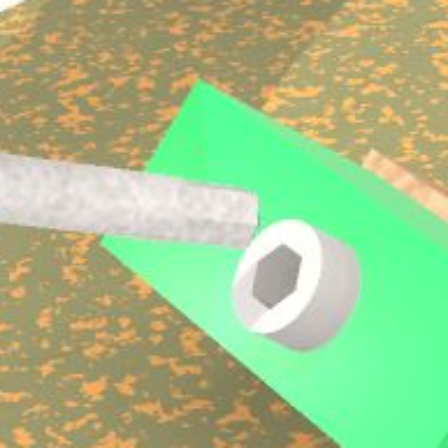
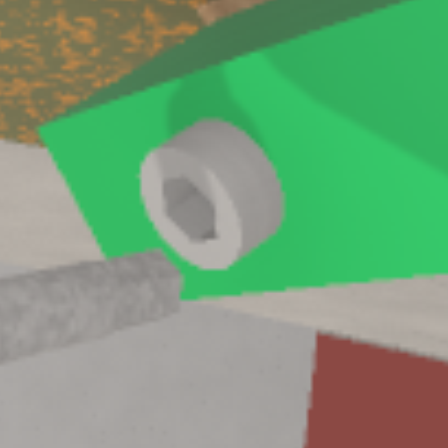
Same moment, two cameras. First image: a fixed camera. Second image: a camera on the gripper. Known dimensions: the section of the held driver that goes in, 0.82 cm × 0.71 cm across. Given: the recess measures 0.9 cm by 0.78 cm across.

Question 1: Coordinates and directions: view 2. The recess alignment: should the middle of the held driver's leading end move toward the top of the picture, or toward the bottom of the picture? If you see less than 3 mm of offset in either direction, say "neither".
Up
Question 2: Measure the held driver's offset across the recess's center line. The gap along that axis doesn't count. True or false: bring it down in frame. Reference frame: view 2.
False
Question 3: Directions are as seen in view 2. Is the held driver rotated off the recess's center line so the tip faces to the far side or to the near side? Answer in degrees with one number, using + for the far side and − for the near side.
15
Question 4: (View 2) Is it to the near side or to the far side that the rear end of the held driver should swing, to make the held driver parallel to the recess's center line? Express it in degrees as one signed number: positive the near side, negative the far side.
-15
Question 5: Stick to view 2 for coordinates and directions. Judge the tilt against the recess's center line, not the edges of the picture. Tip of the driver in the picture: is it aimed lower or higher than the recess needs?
lower
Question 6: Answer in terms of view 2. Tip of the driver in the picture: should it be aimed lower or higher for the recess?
higher
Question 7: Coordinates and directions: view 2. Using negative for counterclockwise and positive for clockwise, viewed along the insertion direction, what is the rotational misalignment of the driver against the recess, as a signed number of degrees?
-8°
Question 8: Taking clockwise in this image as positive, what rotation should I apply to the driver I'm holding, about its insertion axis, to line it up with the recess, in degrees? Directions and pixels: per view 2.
+8°
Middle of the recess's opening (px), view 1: (276, 276)
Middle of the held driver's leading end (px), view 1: (248, 219)
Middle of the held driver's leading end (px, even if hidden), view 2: (159, 284)
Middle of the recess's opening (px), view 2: (189, 209)
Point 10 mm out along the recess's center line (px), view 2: (127, 252)
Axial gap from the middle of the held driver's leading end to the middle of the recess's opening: 8 mm
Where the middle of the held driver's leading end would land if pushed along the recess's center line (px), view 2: (210, 247)
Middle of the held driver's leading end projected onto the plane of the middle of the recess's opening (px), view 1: (294, 241)
